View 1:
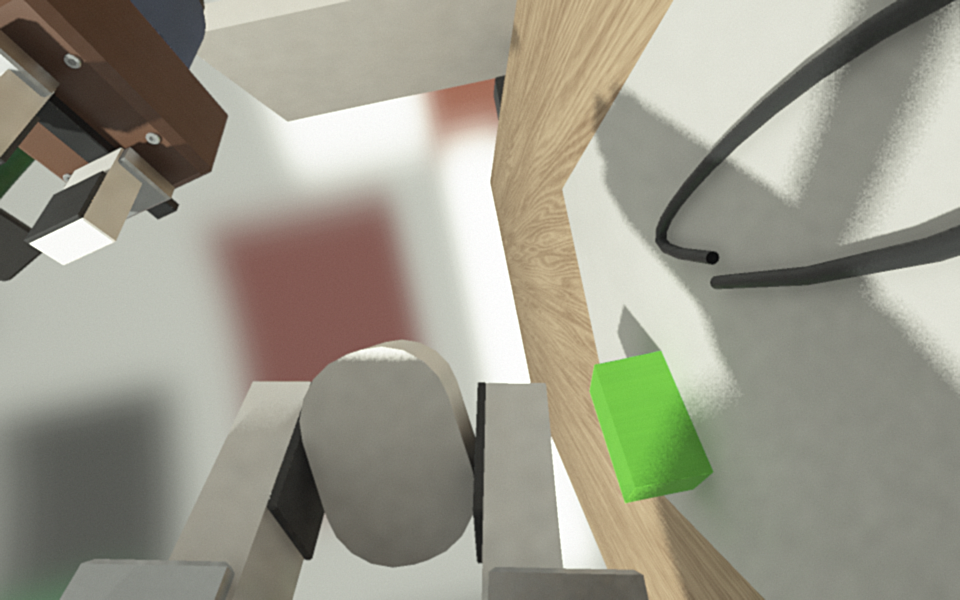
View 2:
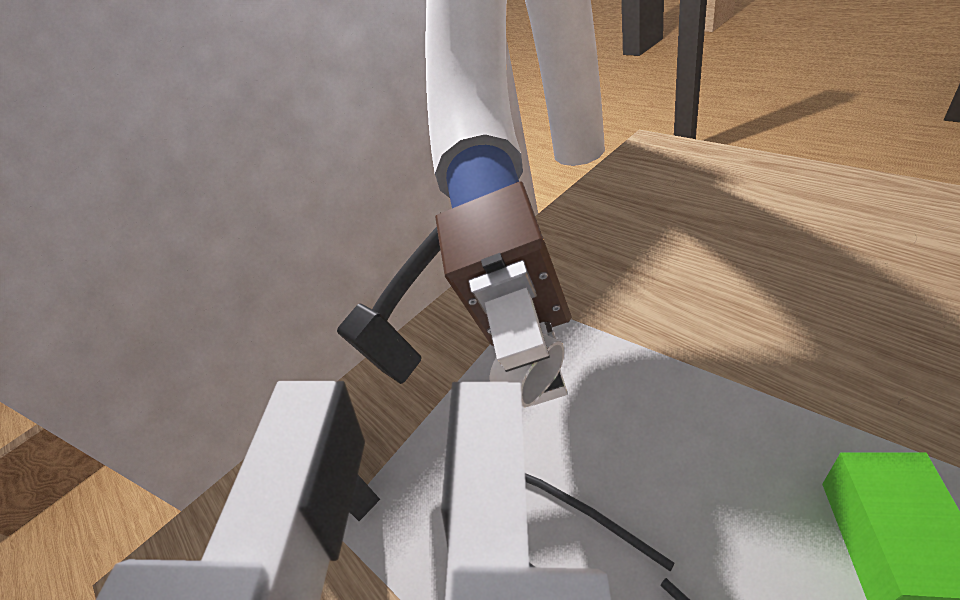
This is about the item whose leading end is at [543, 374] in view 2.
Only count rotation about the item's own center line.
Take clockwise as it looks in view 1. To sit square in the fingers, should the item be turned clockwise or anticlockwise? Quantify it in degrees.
clockwise, 18.1 degrees
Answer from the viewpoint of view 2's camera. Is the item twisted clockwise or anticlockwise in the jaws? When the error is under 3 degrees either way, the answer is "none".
clockwise
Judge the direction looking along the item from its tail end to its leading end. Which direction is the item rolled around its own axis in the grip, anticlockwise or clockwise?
anticlockwise
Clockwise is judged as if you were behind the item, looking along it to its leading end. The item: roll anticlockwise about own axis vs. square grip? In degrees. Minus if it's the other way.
18.1
